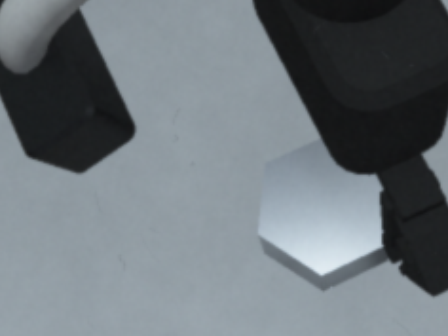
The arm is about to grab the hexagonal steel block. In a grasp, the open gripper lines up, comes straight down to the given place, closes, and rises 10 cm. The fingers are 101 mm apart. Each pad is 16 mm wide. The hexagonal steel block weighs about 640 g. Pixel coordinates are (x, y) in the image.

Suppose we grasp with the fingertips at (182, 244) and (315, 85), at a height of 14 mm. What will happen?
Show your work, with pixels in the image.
Way in: clear.
Between the pads: nothing. They close 3 mm to the side of it.
Answer: The fingers miss it, and close on air.
